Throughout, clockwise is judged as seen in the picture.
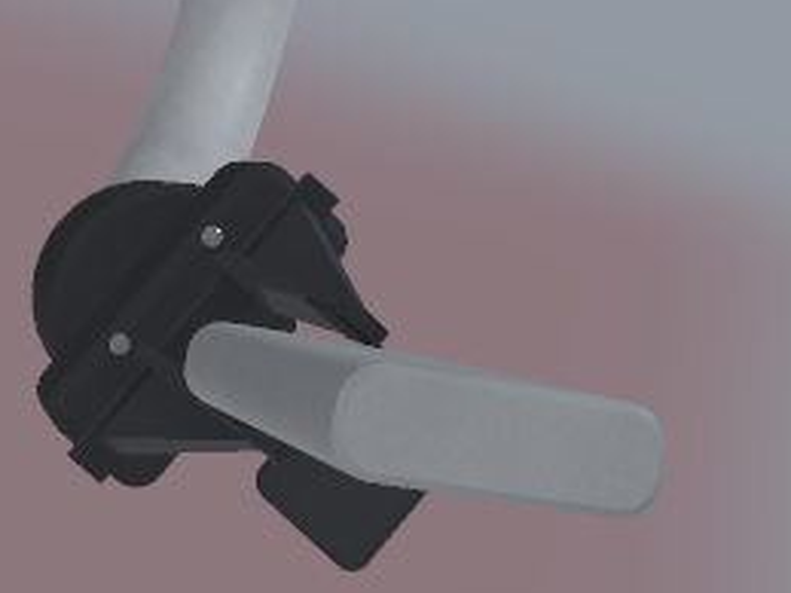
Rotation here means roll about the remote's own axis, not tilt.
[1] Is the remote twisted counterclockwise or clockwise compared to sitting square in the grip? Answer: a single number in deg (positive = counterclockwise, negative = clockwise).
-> +31
